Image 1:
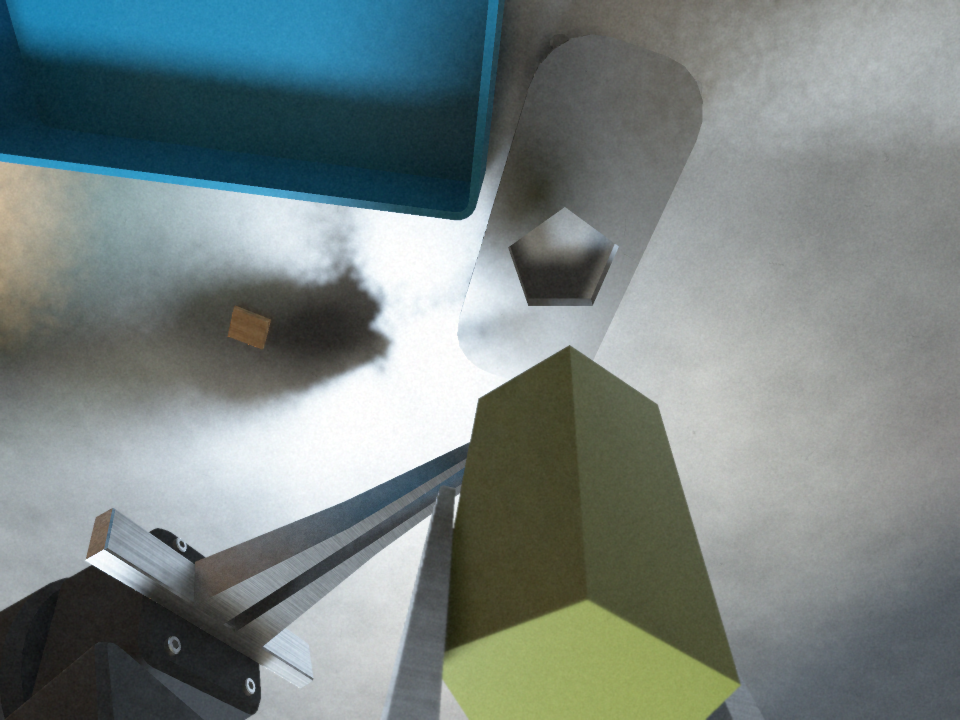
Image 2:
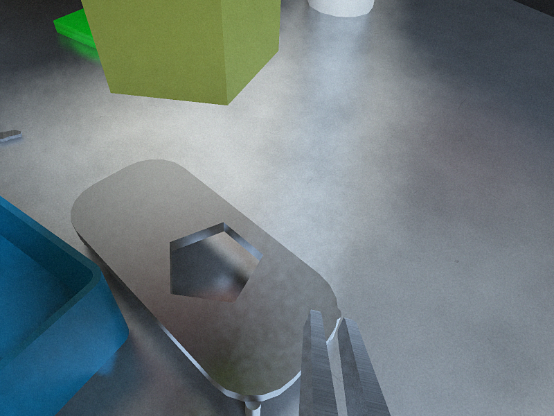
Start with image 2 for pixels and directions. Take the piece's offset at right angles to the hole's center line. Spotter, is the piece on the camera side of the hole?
Yes
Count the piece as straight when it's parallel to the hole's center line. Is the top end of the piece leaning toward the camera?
Yes
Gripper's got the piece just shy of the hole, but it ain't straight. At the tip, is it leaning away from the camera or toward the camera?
Away
